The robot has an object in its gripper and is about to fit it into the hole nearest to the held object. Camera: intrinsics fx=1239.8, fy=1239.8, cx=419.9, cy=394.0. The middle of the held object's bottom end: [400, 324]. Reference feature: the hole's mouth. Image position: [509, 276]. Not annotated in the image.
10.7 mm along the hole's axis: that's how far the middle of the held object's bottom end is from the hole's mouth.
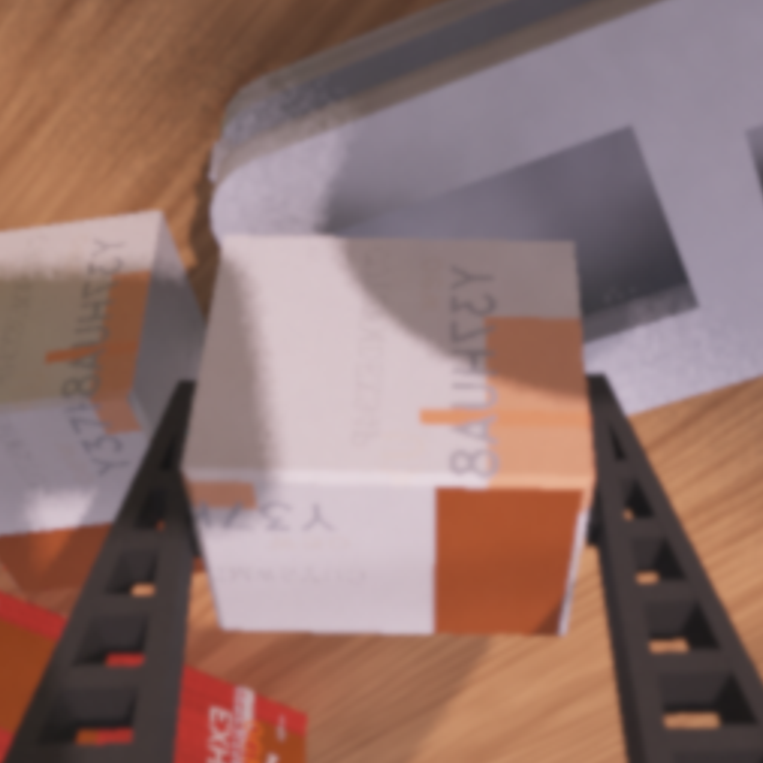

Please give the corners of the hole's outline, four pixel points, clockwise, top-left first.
[305, 243], [631, 124], [700, 307], [411, 399]
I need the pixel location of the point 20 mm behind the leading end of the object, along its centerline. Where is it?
[395, 440]
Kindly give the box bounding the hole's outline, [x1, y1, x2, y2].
[305, 124, 700, 399]
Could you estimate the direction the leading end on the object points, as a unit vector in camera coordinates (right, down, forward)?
[0.02, -0.76, 0.65]
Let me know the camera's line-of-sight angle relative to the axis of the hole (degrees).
43°
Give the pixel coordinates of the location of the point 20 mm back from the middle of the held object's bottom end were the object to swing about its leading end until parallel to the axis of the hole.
[404, 438]
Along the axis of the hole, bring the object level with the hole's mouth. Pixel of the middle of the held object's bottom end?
[398, 270]
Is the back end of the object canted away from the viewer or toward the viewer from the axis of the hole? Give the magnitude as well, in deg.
Away, 1°
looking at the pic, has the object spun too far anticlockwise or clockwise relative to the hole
clockwise
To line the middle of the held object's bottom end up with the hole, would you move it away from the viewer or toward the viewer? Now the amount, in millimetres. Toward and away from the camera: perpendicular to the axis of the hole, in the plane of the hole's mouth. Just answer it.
Away, 2.8 mm
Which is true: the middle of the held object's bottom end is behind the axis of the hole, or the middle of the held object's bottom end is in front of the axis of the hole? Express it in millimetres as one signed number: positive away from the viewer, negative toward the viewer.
-2.8
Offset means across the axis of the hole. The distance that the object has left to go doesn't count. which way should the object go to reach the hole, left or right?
right
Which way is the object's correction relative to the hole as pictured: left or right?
Right
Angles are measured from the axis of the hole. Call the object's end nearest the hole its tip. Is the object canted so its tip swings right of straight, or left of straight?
Right
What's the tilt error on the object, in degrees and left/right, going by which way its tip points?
3° right
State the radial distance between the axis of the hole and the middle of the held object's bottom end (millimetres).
15.7 mm
